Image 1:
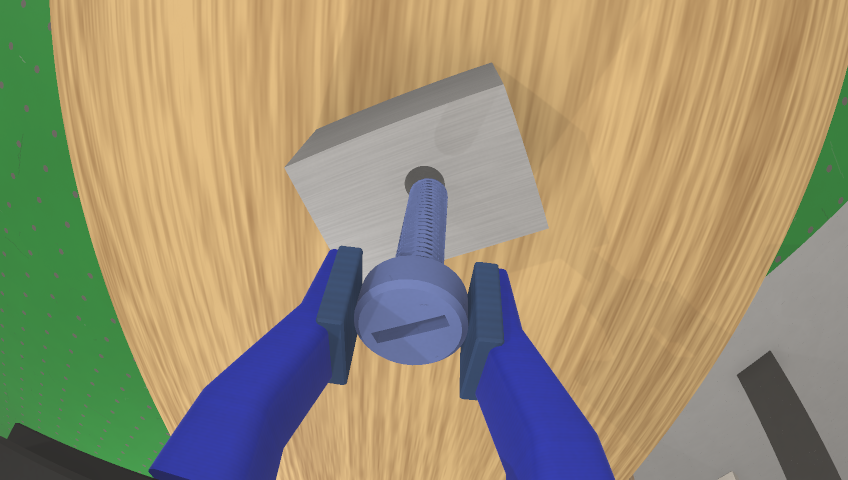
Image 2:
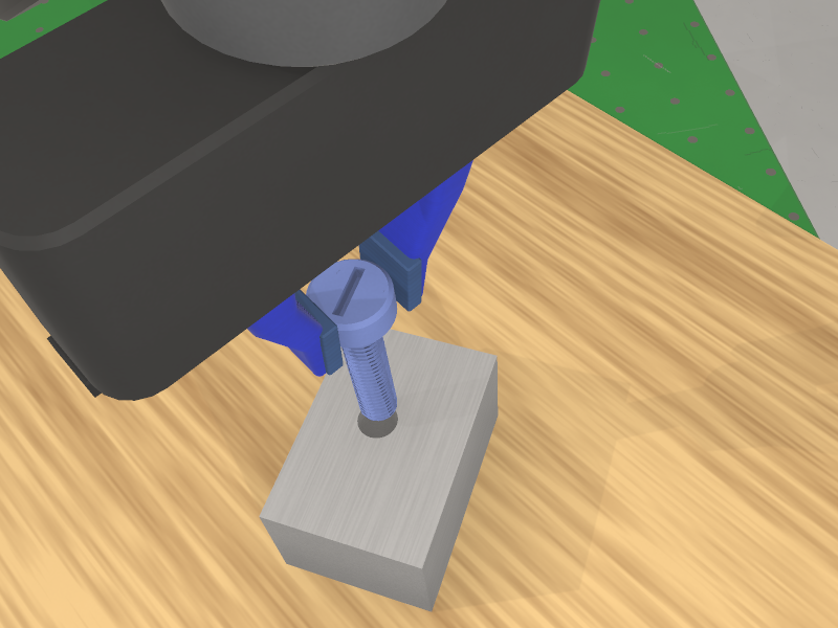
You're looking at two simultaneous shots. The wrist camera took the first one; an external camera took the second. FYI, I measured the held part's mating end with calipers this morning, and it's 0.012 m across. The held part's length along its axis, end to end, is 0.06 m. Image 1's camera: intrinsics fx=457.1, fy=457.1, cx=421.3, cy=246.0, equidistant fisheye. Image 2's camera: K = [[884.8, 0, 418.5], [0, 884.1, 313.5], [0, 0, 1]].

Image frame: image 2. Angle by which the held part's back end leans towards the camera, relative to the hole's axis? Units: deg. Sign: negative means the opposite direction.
0
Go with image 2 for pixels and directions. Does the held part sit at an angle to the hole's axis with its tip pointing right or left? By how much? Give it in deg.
Right, 1 degree
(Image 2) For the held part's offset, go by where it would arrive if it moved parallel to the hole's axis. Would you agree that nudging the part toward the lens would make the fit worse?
No
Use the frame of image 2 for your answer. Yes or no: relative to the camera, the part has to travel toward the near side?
Yes
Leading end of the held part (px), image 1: (428, 195)
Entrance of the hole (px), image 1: (424, 184)
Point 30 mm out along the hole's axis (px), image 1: (418, 231)
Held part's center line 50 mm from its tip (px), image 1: (414, 297)
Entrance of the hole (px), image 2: (377, 419)
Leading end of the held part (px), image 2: (378, 404)
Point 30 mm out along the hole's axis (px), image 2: (365, 370)
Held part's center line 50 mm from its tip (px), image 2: (354, 313)
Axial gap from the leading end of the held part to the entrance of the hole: 0.0074 m
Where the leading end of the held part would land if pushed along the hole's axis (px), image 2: (381, 416)
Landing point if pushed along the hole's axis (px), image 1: (429, 185)
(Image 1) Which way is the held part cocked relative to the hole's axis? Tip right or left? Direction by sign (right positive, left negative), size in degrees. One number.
1
